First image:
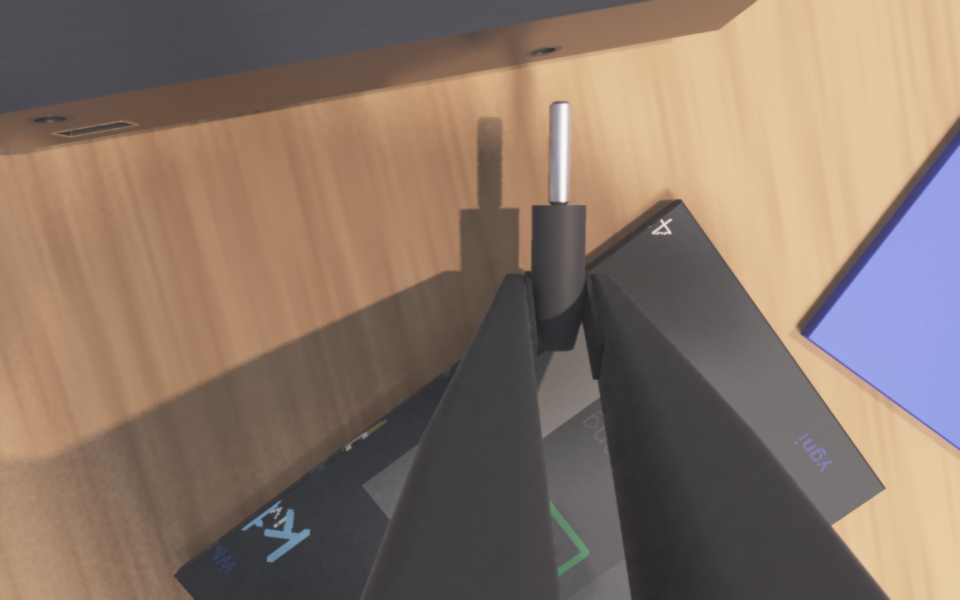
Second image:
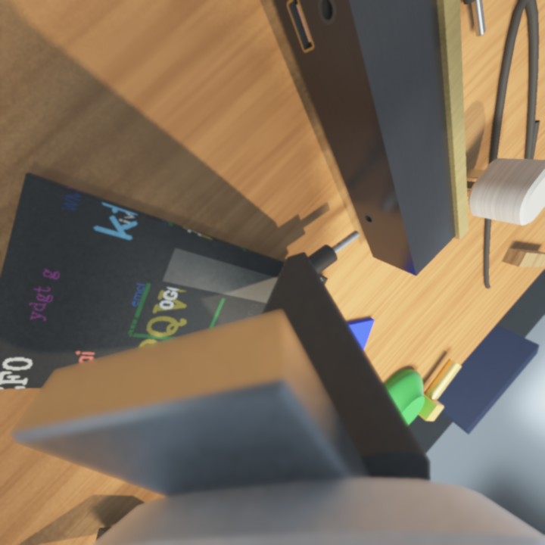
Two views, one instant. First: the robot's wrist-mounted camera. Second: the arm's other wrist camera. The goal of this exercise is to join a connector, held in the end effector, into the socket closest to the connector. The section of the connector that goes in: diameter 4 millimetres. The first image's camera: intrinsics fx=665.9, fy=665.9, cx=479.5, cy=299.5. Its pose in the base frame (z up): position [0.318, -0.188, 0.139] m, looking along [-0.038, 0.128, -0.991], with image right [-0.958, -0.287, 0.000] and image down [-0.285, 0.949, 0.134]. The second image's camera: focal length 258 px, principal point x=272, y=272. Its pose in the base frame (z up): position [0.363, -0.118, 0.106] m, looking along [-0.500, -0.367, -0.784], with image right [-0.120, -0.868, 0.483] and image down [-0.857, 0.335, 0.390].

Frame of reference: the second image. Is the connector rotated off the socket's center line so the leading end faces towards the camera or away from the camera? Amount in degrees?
Away, 7 deg
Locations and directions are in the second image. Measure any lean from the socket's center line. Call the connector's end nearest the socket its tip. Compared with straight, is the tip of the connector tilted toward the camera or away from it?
The tip is tilted 7° away from the camera.
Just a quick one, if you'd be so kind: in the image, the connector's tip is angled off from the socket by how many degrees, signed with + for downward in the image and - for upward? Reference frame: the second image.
+7°
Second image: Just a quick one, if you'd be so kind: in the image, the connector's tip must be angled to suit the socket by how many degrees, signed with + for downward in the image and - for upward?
-7°
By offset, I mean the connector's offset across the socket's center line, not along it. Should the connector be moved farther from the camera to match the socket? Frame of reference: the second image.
No
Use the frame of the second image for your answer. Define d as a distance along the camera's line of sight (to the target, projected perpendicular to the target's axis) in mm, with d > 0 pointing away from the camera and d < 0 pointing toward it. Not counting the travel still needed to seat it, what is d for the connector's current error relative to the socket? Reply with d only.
0.9
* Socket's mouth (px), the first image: x=543, y=51
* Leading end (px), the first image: x=560, y=102
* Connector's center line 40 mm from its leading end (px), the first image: x=557, y=325
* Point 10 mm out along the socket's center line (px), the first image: x=552, y=109
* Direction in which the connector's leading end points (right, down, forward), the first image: [0.00, -0.99, -0.14]
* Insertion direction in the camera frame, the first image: [-0.16, -0.98, -0.13]
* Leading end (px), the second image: x=357, y=233
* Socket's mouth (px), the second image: x=368, y=218
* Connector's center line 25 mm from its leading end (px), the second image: x=319, y=260
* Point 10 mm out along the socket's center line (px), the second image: x=354, y=231
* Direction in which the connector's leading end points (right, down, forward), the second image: [0.80, -0.57, 0.21]
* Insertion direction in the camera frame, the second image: [0.73, -0.68, 0.11]
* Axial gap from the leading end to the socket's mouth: 9.1 mm
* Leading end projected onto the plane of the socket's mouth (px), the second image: x=369, y=221
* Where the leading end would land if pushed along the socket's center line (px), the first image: x=552, y=49
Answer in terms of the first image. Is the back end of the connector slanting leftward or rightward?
It slants leftward.
